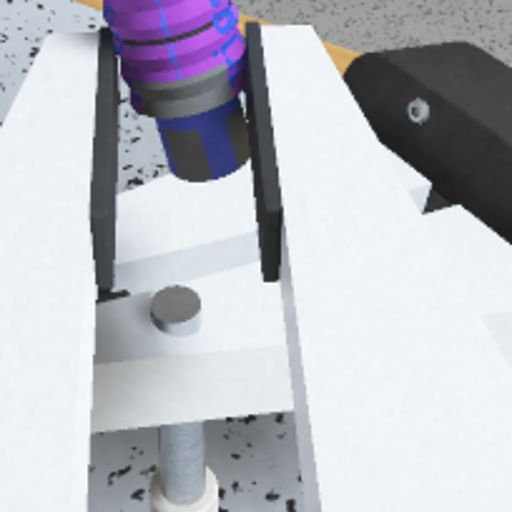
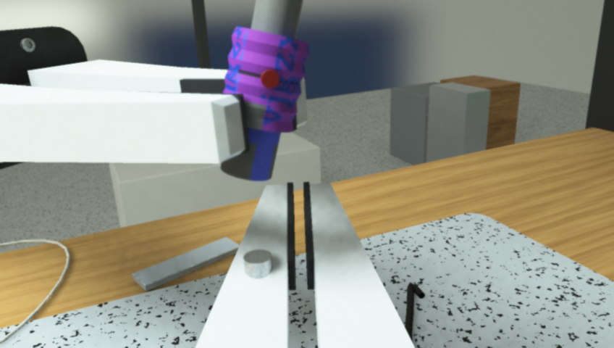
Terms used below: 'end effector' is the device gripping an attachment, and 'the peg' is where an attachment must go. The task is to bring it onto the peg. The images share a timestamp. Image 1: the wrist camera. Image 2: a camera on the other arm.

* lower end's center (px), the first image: (211, 158)
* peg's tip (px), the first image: (175, 303)
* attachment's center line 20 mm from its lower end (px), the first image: (178, 40)
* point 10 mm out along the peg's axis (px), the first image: (174, 257)
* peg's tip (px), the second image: (257, 256)
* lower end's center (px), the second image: (245, 173)
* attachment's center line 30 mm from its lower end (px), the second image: (270, 49)
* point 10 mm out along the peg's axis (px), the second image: (255, 223)
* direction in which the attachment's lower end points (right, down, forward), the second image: [-0.21, 0.95, 0.22]
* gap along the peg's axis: 26.7 mm
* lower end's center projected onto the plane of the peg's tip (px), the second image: (254, 269)
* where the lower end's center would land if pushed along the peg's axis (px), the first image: (213, 287)
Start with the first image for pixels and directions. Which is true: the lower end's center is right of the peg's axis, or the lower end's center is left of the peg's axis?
right
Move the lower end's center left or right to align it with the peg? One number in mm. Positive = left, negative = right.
6.1
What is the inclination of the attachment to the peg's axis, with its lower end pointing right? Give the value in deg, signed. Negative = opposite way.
13
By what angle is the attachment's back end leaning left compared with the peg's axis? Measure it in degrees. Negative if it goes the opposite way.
13
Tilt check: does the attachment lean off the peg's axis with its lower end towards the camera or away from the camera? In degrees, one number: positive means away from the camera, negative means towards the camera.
-10
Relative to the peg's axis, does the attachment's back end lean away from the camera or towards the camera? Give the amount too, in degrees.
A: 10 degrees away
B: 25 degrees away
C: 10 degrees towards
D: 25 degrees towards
A
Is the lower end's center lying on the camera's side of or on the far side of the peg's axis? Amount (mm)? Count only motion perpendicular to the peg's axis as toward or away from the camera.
far side, 3.2 mm
